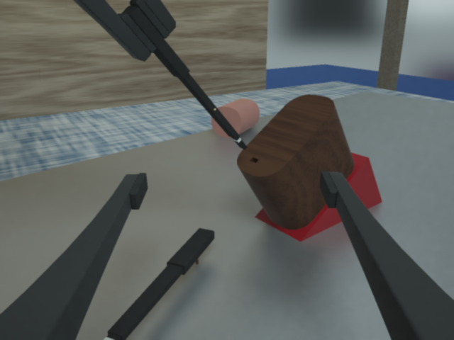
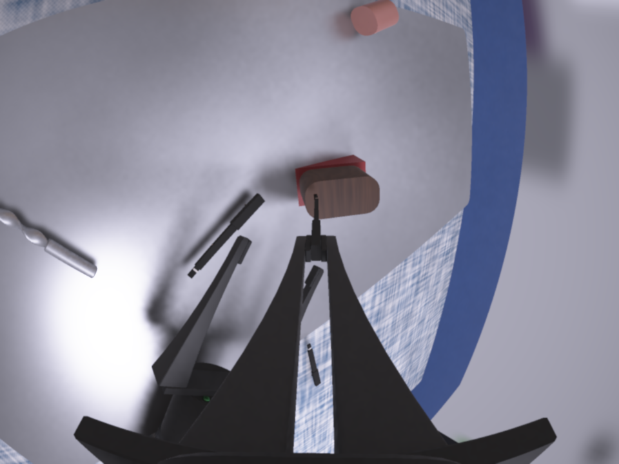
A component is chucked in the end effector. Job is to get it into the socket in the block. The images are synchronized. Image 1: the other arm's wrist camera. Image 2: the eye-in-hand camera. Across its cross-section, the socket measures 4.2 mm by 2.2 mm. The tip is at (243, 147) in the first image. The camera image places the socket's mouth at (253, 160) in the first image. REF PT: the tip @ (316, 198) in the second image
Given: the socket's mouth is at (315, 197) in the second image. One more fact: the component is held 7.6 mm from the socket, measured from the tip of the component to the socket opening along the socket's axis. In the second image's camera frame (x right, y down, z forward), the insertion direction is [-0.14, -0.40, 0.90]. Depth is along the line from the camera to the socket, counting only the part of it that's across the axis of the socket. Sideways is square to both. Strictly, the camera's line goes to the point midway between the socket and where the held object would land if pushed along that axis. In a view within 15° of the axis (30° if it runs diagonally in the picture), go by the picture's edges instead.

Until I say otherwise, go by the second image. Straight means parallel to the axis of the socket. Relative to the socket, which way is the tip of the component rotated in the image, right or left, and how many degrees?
Right, 8 degrees
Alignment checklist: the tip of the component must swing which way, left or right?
left
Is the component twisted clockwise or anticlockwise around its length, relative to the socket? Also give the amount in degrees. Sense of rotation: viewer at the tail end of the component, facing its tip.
Hard to tell from this view: somewhere between 8° clockwise and 26° anticlockwise. A closer look or another angle would help.
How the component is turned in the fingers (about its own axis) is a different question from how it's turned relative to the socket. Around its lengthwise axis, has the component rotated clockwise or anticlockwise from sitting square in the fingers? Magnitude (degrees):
Can't tell exactly from this view: probably between 26° clockwise and 8° anticlockwise. I'd look again from closer, or from another side.
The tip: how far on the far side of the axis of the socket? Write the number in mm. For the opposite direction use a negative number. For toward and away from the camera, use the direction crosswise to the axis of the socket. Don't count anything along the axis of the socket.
-1.6
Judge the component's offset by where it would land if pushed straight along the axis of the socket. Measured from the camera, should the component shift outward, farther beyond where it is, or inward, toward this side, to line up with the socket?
Outward
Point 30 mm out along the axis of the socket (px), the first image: (223, 106)
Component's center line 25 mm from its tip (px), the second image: (316, 212)
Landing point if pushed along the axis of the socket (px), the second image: (314, 194)
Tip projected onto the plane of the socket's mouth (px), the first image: (250, 159)
